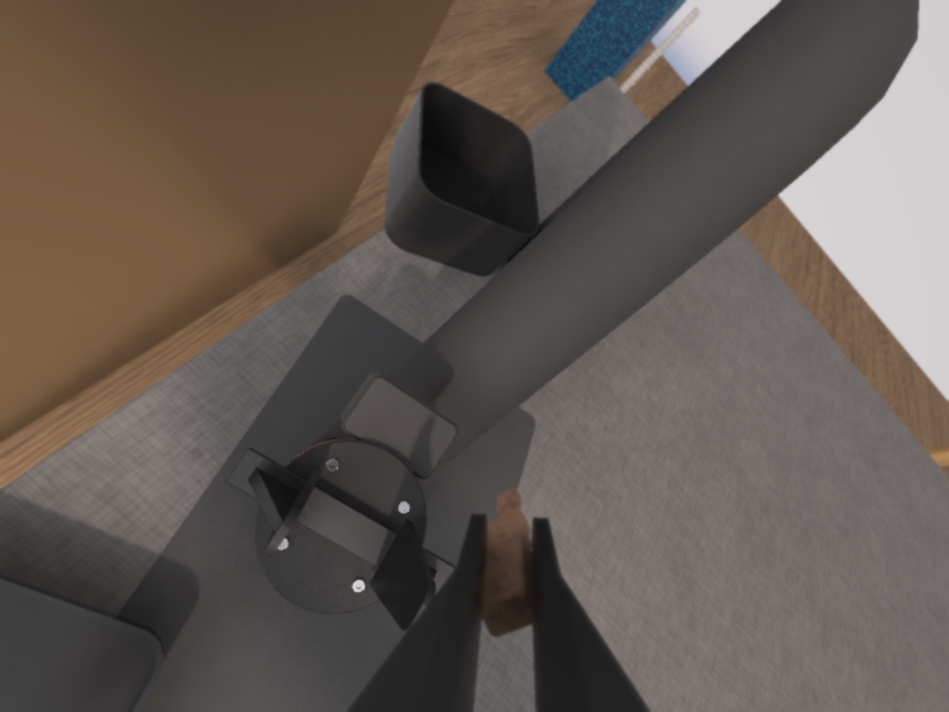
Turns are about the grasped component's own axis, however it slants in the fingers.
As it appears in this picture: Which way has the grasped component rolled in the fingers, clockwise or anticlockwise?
Anticlockwise
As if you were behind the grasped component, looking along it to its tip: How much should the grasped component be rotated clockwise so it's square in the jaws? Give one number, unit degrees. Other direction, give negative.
27
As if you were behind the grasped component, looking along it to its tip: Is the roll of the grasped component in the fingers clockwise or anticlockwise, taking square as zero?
Anticlockwise
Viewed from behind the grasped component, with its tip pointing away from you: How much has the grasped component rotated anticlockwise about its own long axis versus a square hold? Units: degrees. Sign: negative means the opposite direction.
27
